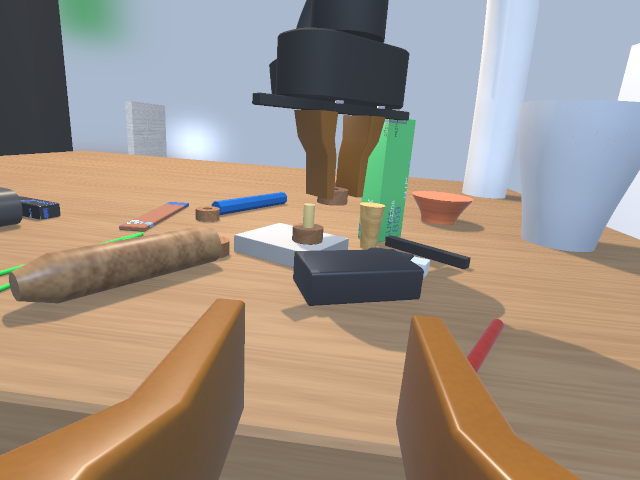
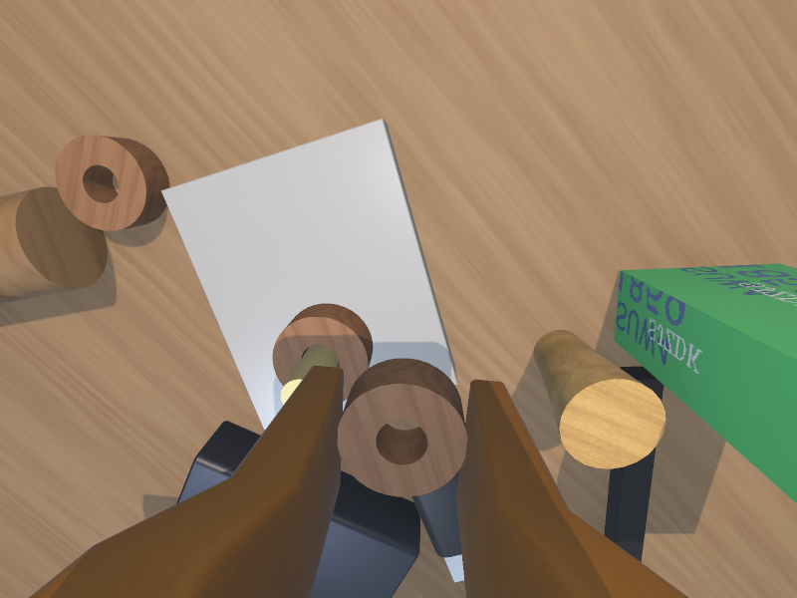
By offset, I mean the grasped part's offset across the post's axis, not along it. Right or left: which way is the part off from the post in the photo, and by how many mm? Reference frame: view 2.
Right, 18 mm
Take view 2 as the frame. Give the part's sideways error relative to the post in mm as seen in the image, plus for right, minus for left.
+18 mm
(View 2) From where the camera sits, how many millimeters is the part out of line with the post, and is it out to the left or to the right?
18 mm, to the right
